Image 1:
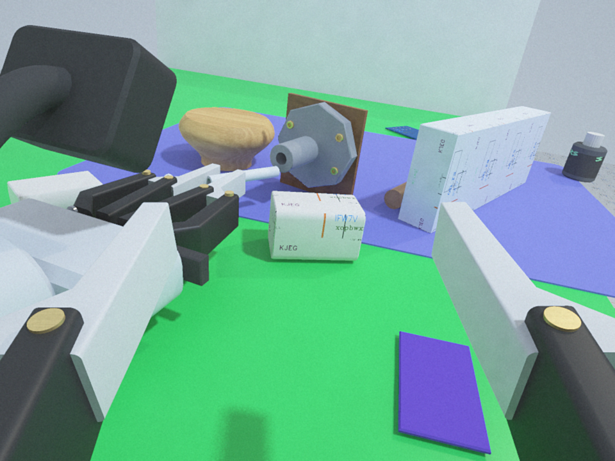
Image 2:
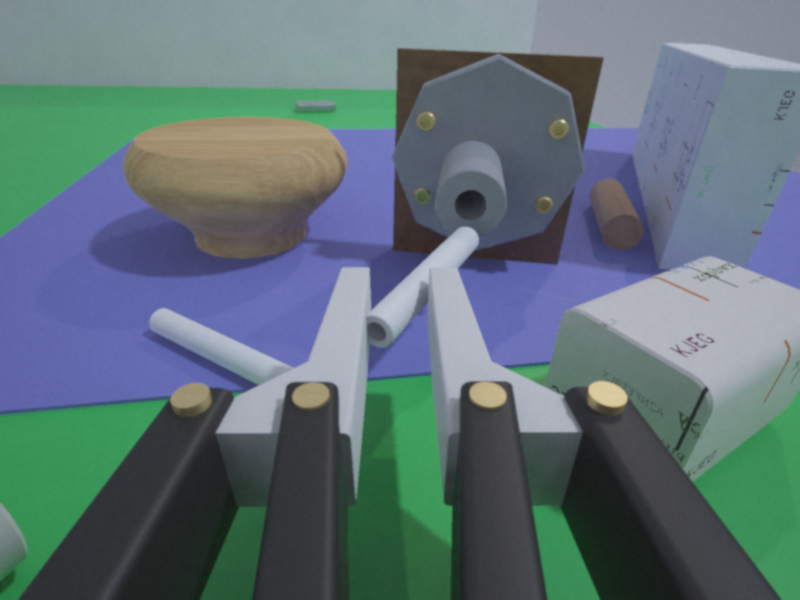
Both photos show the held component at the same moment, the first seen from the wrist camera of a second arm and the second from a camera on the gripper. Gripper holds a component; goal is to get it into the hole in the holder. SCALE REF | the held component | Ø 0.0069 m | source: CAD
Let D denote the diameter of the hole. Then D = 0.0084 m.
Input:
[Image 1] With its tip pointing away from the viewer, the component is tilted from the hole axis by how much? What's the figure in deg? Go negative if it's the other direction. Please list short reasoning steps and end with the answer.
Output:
If it were straight, the component would be seen about 38° from end-on
It's seen about 54° from end-on
Its back end leans 54 - 38 = 16° away from the viewer, so its tip points toward the viewer
So: -16

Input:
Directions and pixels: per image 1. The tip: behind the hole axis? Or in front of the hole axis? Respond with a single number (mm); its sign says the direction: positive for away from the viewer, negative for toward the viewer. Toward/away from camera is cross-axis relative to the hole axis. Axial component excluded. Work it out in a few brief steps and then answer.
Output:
Image 1: tip at x=276, y=171, hole at x=281, y=158
Image 2: tip at x=466, y=239, hole at x=470, y=205
Let g be the gap along the axis, d the offset away from image 1's camera, and s the offset downward in image 1
s ≈ 6.6 mm
In image 1 it looks 5.9 mm out along the axis: 0.6 g + 0.8 d - 0.02 s = 5.9
In image 2 it looks -0.9 mm across the axis (right is positive): -0.89 d + 0.46 s = -0.9
Solving: g = 4.2 mm, d = 4.4 mm
So: +4.4

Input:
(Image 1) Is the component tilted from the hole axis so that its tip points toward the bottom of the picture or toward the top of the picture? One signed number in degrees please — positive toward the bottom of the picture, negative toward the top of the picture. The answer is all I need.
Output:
+10
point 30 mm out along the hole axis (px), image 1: x=253, y=168
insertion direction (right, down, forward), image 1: [0.51, -0.34, 0.79]
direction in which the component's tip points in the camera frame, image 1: [0.75, -0.21, 0.62]
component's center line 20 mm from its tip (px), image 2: x=437, y=269
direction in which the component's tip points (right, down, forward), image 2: [0.44, -0.44, 0.78]
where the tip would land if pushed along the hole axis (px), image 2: x=466, y=233
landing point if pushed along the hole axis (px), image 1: x=279, y=170
